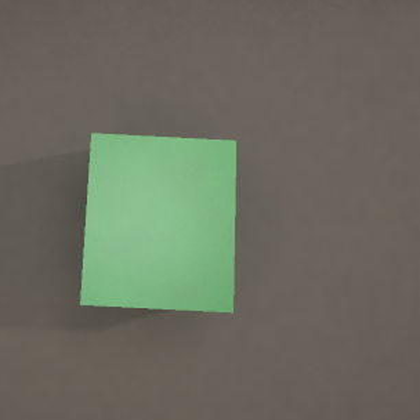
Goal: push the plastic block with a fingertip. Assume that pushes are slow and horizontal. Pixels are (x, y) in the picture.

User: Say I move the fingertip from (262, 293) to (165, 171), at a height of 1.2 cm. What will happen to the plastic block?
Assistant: It slides, and turns counterclockwise by about 25° (seen from above).
